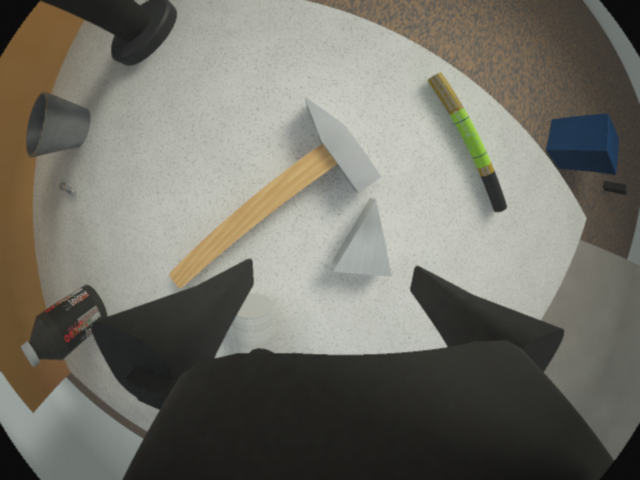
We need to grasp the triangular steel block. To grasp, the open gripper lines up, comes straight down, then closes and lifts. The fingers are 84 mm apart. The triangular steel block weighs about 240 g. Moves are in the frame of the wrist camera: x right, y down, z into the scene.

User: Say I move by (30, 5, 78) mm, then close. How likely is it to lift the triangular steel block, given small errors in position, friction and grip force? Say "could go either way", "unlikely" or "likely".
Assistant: likely

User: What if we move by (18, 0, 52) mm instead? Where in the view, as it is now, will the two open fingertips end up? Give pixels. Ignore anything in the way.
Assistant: (297, 262) and (406, 266)

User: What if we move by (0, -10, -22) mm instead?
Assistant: (238, 256) and (430, 264)

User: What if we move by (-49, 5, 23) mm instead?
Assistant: (195, 271) and (321, 281)

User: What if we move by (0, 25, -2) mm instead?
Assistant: (254, 318) and (410, 322)

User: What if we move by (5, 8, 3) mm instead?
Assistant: (264, 285) and (416, 290)

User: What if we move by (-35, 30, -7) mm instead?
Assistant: (194, 324) and (349, 339)

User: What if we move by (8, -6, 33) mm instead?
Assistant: (278, 255) and (404, 260)

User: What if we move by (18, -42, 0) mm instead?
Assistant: (288, 189) and (440, 201)
